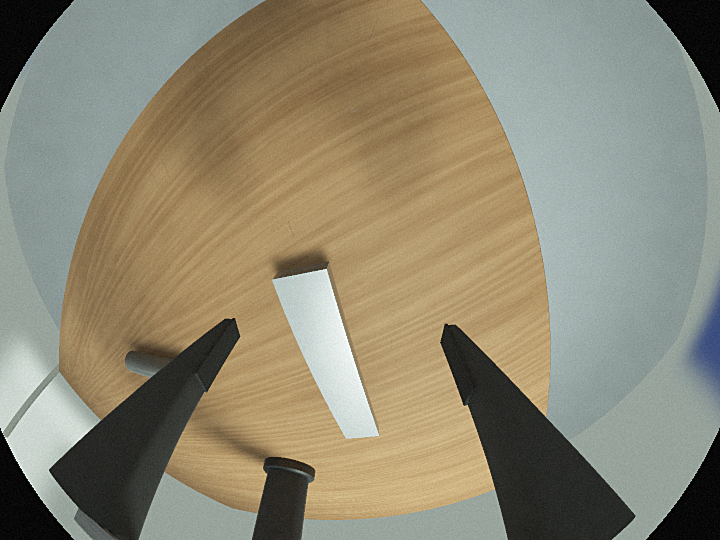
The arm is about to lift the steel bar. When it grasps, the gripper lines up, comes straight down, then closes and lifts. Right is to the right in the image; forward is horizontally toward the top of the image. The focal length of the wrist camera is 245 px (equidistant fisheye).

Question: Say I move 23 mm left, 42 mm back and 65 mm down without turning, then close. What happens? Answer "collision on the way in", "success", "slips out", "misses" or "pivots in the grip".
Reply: pivots in the grip

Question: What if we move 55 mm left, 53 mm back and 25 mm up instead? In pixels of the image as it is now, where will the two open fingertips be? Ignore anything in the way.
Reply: (172, 413) and (316, 446)

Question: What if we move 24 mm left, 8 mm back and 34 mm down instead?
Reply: (230, 301) and (380, 306)

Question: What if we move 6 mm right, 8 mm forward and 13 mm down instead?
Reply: (256, 298) and (449, 301)

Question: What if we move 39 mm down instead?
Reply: (266, 287) and (423, 290)

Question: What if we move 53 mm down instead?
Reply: (273, 277) and (417, 279)

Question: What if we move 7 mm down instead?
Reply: (243, 318) and (438, 323)

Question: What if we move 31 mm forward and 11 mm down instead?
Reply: (233, 253) and (446, 254)
